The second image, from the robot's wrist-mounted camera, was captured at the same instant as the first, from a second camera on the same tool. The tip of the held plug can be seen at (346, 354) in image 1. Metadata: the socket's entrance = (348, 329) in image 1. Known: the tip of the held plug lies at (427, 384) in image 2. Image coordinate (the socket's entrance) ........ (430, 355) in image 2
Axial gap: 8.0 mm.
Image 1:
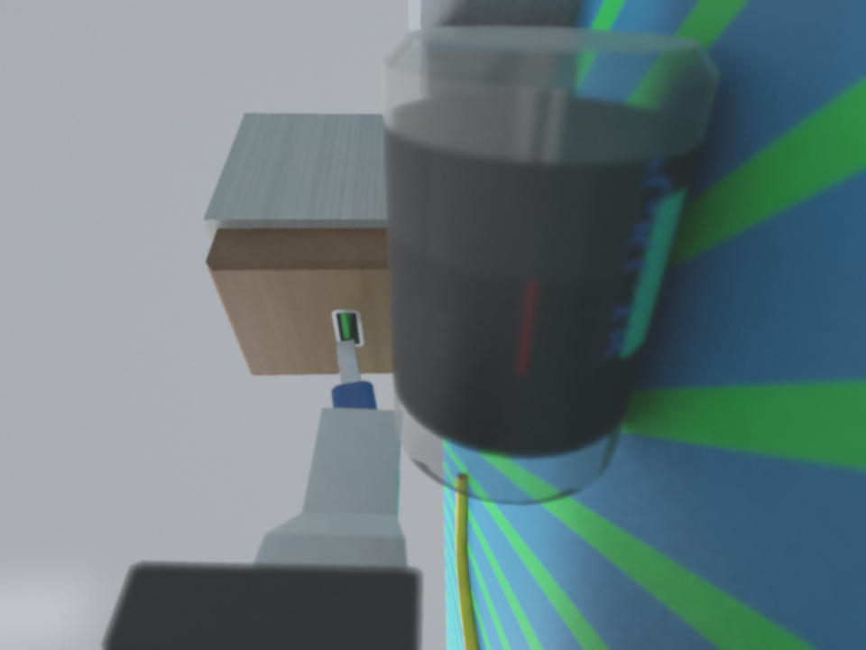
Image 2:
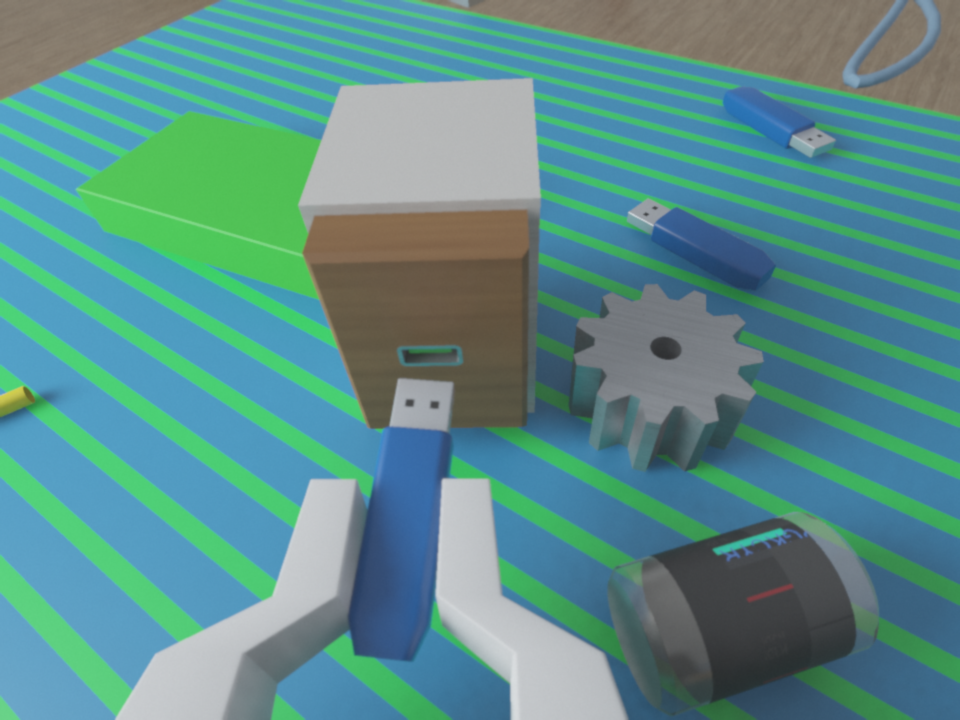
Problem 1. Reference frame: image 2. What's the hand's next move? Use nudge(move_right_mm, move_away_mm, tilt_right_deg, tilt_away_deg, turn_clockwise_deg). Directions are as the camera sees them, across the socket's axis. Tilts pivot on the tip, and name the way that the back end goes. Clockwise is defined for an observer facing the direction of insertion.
nudge(0.1, -0.1, 3, -12, -2)
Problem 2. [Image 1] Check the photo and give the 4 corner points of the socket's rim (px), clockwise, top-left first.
(335, 312), (356, 312), (360, 344), (341, 344)
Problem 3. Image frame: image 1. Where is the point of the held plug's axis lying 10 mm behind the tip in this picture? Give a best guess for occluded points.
(351, 389)
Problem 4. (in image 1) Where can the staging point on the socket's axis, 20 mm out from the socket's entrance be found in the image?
(342, 395)
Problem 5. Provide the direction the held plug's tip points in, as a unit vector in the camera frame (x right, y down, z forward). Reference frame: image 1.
[-0.22, -0.80, 0.56]
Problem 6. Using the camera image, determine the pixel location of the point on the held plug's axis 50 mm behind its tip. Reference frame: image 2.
(387, 636)
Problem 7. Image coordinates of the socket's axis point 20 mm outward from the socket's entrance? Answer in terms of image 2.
(422, 431)
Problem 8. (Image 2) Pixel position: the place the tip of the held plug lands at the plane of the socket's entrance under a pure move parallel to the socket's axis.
(430, 356)
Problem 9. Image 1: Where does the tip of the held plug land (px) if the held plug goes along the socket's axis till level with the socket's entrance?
(348, 329)
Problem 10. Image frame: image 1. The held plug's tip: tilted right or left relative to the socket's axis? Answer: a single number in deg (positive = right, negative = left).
-11
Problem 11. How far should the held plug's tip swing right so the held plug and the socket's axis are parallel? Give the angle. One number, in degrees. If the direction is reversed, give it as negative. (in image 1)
11
